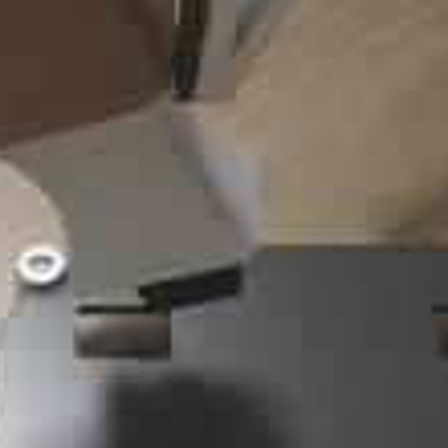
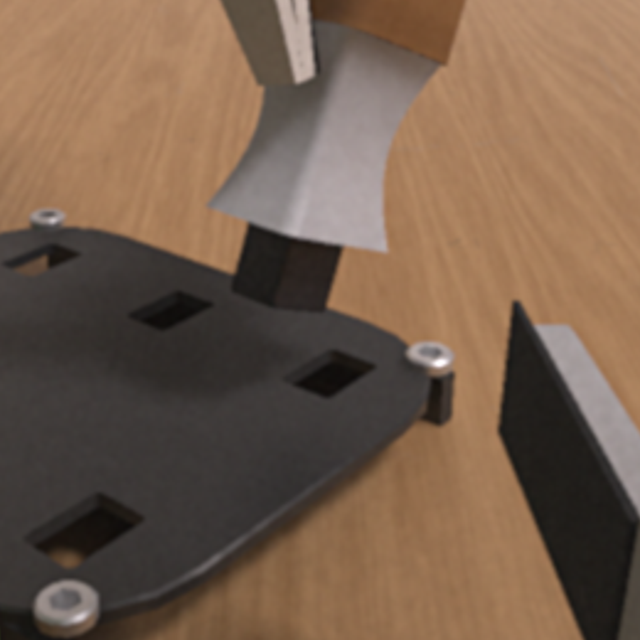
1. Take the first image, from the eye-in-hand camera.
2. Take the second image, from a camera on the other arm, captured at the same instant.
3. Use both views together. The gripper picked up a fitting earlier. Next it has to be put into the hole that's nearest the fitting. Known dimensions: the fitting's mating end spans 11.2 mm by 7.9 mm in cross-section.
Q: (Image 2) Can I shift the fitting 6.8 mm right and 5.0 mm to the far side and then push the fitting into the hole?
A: Not yet. Swing the fitting's rear end 15 deg left and 19 deg to the near side, pivoting on its leading end. Turn it 3 deg counterclockwise, as seen from its rear end. Then make that move, and push it straight in.

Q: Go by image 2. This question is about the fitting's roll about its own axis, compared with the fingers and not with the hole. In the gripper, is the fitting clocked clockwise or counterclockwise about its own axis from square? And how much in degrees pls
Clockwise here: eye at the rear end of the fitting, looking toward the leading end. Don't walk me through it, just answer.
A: Clockwise, 8 deg
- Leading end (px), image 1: (197, 278)
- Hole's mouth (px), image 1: (123, 331)
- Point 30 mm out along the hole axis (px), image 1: (126, 157)
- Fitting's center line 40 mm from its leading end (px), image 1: (40, 21)
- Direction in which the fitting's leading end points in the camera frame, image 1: [0.44, 0.67, 0.59]
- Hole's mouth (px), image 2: (329, 372)
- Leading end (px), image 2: (277, 302)
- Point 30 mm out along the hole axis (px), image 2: (332, 161)
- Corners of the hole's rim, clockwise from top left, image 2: (278, 379), (331, 347), (380, 366), (328, 400)
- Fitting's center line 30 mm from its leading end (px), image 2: (342, 69)
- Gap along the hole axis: 13.0 mm
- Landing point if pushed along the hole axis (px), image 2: (278, 391)
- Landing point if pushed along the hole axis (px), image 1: (191, 347)
